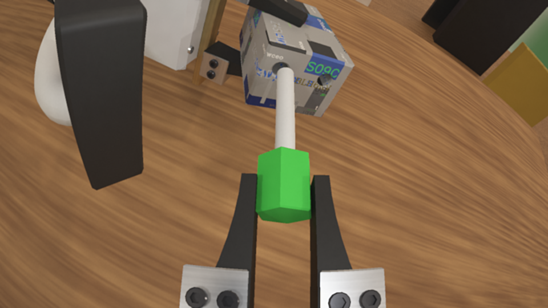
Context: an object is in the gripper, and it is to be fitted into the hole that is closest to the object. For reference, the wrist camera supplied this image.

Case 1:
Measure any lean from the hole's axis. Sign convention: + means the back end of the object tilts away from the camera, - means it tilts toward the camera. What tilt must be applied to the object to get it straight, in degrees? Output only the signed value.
-4.3
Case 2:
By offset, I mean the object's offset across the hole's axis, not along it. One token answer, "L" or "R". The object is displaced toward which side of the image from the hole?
R
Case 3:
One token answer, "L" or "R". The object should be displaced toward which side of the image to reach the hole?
L
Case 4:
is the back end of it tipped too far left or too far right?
left
